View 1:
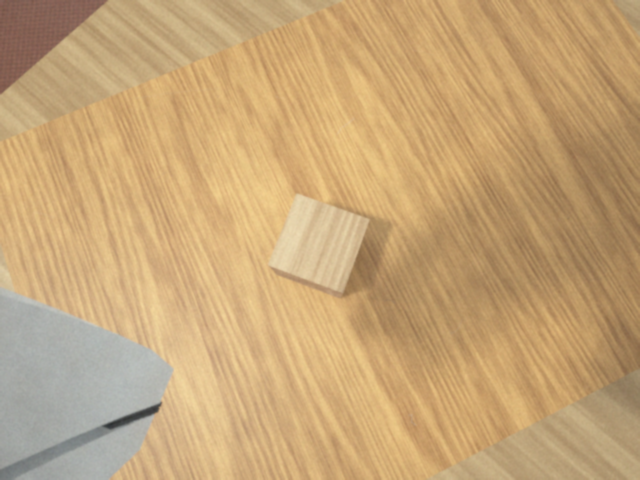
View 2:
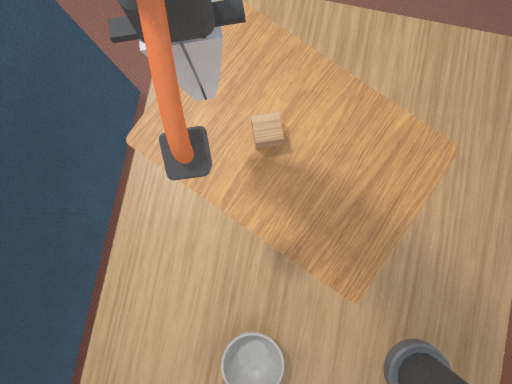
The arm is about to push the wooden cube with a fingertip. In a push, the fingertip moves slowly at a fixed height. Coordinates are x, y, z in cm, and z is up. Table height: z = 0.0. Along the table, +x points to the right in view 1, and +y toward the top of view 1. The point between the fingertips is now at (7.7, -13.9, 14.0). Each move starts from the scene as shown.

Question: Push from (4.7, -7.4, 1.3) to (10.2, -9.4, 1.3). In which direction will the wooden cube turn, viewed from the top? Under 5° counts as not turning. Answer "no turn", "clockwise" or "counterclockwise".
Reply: counterclockwise

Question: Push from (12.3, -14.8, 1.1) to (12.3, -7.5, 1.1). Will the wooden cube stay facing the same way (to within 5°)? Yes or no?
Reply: No
